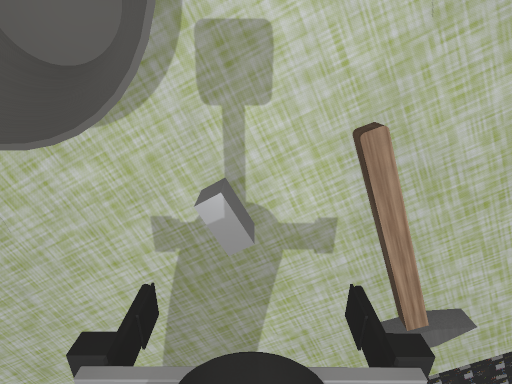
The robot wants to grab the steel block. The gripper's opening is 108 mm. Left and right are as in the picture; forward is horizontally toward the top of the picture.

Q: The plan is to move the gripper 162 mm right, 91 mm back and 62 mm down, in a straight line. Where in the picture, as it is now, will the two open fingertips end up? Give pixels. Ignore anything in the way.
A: (373, 326) and (493, 326)

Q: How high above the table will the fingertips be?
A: 24 mm

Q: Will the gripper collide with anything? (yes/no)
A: no

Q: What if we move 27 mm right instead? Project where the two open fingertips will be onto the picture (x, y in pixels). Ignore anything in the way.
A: (204, 298) and (394, 299)

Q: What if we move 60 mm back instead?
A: (169, 370) and (335, 370)
